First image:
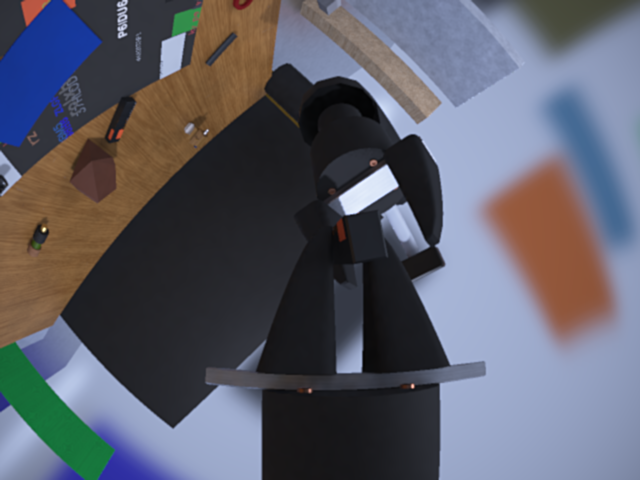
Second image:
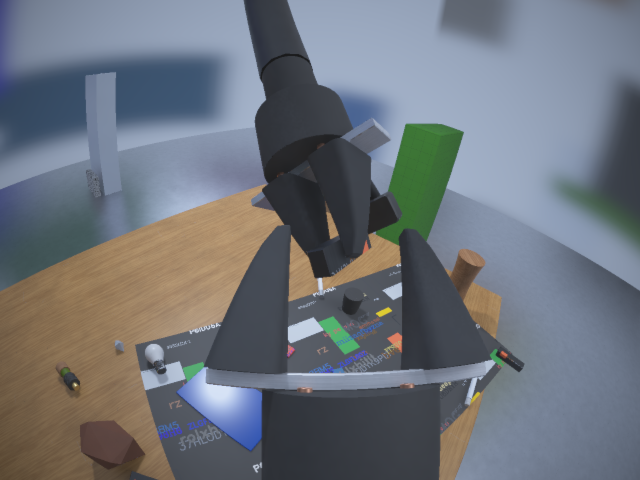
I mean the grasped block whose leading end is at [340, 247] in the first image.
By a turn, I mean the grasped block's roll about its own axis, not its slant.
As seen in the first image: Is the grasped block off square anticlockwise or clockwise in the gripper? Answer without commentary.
anticlockwise
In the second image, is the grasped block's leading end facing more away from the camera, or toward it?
toward
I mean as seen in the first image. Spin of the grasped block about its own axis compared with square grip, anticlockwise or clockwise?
anticlockwise
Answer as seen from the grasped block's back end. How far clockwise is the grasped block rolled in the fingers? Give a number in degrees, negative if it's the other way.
-12
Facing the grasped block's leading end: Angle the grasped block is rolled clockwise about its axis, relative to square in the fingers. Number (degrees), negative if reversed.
12
